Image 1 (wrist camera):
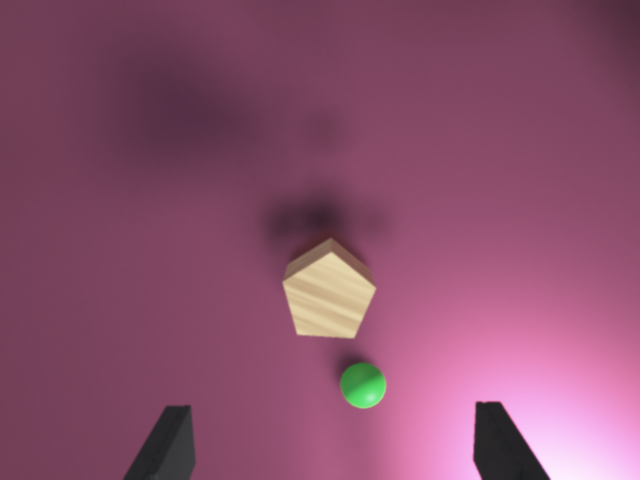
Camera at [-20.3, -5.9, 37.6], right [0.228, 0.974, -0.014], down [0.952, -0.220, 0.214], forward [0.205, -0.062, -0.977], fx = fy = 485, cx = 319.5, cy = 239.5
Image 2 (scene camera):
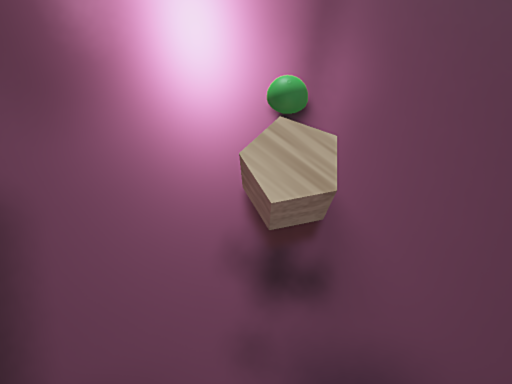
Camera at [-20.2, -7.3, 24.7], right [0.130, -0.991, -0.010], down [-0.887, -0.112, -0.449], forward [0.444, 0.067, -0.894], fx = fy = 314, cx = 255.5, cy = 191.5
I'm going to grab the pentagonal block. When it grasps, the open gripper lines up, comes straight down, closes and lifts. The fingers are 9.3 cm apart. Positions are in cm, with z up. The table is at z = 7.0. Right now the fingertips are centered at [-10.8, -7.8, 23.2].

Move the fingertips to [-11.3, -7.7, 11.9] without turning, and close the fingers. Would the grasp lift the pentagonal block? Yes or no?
No

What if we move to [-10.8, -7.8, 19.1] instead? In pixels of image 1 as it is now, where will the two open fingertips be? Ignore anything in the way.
[220, 375] and [444, 371]

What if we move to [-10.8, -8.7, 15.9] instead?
[217, 345] and [410, 342]

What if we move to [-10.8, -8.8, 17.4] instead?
[208, 360] and [414, 357]

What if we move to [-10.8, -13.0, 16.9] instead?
[124, 373] and [322, 370]
